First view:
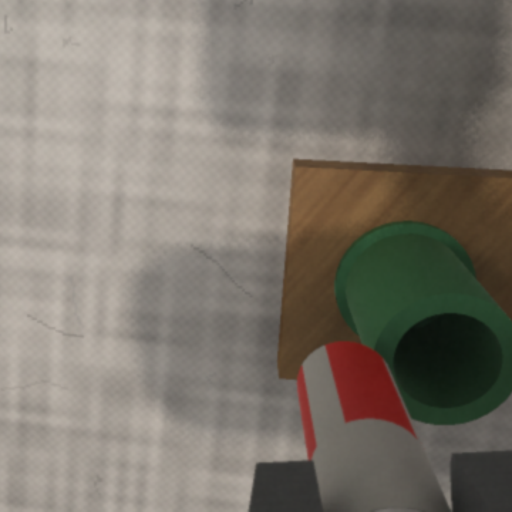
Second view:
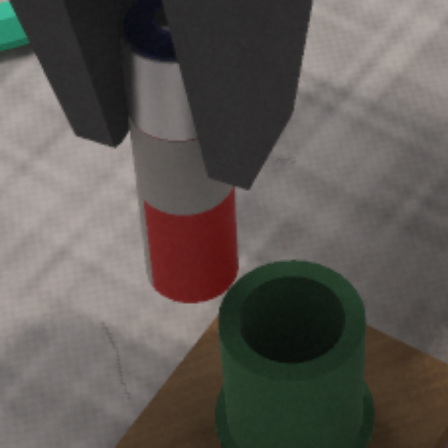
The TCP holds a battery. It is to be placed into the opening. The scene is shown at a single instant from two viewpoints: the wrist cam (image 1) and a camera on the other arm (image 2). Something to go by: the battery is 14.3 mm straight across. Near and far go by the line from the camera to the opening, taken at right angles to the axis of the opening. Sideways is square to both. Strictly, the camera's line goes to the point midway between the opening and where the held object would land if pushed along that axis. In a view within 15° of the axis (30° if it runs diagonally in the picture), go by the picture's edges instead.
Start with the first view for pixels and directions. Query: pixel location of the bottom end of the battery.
(343, 383)

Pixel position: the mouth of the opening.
(447, 361)

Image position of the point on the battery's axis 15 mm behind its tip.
(361, 443)

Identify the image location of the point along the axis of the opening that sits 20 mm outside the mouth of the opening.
(495, 444)

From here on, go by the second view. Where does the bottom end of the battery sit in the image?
(192, 268)

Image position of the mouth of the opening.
(291, 319)

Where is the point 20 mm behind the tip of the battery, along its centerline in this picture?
(185, 180)

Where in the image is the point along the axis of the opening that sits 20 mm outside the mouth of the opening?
(289, 238)

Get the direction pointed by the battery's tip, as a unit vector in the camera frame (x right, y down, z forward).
[-0.03, 0.59, 0.80]

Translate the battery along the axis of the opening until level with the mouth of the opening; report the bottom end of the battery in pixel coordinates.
(194, 286)

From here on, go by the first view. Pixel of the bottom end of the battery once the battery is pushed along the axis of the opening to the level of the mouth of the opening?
(339, 367)

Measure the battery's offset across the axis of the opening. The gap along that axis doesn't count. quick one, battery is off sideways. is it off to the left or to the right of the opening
to the left

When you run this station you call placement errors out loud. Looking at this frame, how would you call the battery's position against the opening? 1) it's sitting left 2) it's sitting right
1

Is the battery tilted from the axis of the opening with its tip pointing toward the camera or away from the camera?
away
